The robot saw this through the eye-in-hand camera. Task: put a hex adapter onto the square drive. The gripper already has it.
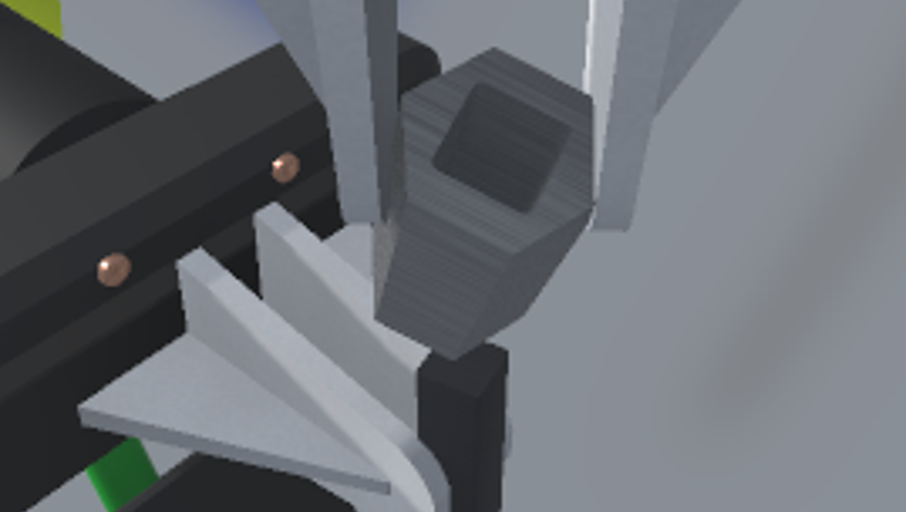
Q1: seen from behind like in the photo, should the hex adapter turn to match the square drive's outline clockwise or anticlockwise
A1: clockwise
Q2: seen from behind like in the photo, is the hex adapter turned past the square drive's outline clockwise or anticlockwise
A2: anticlockwise
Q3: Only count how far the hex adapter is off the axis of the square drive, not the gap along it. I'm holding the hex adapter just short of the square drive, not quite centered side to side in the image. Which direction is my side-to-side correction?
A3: Rightward.
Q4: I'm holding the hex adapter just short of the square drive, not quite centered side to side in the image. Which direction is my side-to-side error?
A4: Leftward.
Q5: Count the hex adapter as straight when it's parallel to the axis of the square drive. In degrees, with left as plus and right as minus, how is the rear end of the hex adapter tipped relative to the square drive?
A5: -8°
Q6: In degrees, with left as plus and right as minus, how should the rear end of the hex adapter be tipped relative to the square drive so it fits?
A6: +8°
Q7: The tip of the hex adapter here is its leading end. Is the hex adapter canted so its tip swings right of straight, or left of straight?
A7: Left
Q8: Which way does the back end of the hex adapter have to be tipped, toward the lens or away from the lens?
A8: Away from the lens
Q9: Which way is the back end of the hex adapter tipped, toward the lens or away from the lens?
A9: Toward the lens
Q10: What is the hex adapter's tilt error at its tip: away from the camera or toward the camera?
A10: The tip is off by 29° away from the camera.
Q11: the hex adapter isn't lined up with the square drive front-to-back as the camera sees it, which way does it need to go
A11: back, away from the camera
